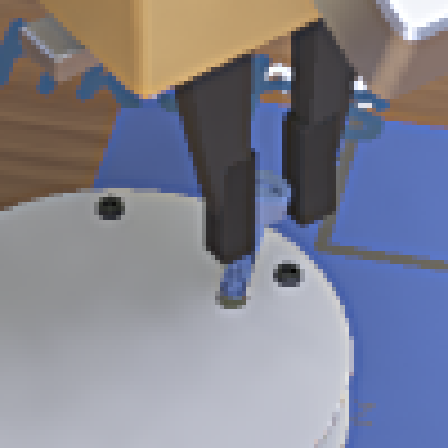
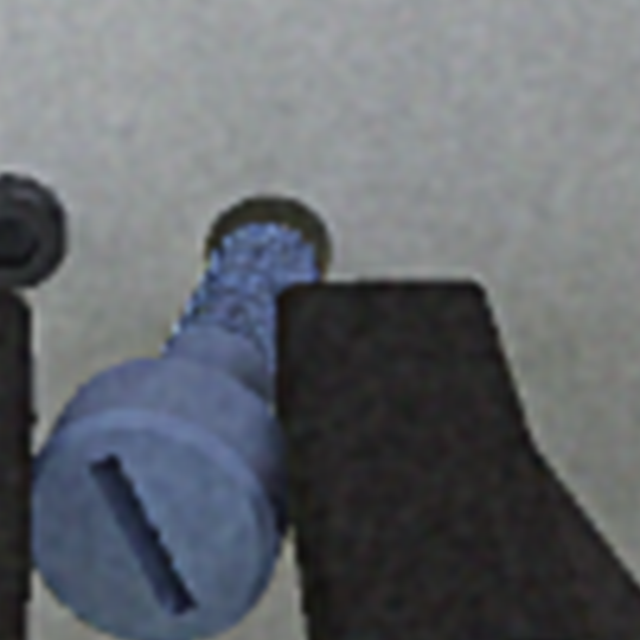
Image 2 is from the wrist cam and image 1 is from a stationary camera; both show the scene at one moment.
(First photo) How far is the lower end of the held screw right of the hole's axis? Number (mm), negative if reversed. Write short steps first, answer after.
Leading end at (232, 289), hole at (231, 297)
Gap along the axis ≈ 2.3 mm
Pushed straight in, it lands at (232, 297)
Its miss has a component of 0.8 px right
Scale that way ≈ 4.54 px/mm
Offset = 0.8 / 4.54 = 0.2 mm
=> +0.2
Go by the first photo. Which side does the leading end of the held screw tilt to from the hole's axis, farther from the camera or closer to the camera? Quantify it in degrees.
closer, 4°
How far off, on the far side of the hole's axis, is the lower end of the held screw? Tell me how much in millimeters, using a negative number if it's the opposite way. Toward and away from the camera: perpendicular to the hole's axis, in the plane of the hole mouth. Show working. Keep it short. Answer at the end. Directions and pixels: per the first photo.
The first photo: leading end at (232, 289), hole at (231, 297)
The second photo: leading end at (266, 273), hole at (267, 253)
Let g be the gap along the axis, d the offset away from the first photo's camera, and s the offset to the right in the first photo
s ≈ 0.2 mm
In the first photo it looks 1.8 mm out along the axis: 0.72 g + 0.69 d = 1.8
In the second photo it looks -0.2 mm across the axis (right is positive): -0.67 d - 0.74 s = -0.2
Solving: g = 2.4 mm, d = 0.1 mm
=> +0.1
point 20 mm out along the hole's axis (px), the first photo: (231, 229)
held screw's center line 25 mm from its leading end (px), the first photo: (260, 200)
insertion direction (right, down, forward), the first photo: [-0.02, 0.59, 0.81]
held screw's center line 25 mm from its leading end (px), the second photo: (164, 490)
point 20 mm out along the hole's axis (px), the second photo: (296, 448)
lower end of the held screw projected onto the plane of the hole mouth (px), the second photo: (263, 252)
